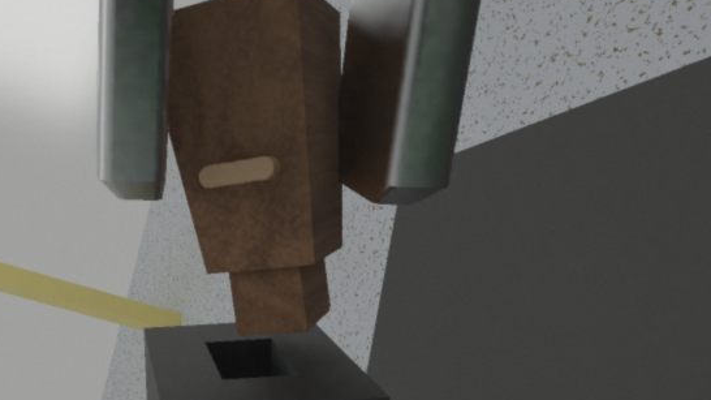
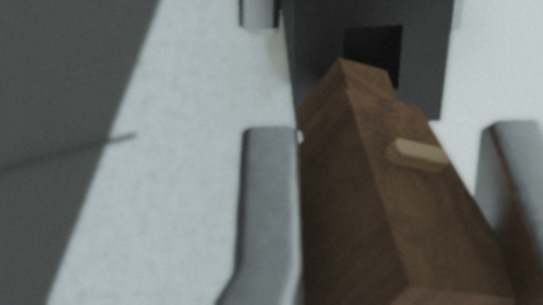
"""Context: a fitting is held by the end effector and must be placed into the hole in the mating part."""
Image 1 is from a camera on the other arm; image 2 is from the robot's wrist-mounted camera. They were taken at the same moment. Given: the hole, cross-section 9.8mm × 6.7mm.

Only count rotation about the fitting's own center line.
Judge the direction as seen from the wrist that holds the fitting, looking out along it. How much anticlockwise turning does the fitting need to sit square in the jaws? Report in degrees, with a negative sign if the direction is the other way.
31

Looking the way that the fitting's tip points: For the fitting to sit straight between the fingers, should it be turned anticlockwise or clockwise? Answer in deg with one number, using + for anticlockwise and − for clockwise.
31

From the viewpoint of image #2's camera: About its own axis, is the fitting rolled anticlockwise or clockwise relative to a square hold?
clockwise

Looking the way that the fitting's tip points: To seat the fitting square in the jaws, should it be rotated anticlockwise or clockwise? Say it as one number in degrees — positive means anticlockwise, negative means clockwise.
31
